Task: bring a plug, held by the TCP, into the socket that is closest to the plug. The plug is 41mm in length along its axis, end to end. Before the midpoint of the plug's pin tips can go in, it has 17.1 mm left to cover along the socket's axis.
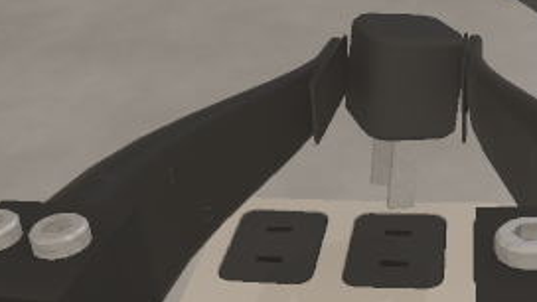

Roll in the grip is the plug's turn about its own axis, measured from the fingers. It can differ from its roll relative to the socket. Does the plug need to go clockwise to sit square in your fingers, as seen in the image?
Yes
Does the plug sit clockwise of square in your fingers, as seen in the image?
No
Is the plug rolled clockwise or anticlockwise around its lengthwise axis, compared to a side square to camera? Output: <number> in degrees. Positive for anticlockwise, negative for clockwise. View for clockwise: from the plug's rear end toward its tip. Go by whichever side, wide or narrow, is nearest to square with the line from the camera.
+21
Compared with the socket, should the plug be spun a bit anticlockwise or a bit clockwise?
clockwise
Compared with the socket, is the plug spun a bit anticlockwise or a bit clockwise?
anticlockwise
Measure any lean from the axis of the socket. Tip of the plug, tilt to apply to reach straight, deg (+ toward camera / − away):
-7°
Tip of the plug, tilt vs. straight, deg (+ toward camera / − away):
7°
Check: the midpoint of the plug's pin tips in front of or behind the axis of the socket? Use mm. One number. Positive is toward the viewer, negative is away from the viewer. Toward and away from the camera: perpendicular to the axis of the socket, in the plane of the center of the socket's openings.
+2
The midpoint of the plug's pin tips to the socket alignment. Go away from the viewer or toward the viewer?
away
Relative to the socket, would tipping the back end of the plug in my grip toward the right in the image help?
No
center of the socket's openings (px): x=396, y=247
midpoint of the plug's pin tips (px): x=391, y=195
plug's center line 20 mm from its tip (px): x=399, y=116
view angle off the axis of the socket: 52°
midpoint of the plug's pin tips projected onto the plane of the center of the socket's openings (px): x=395, y=251
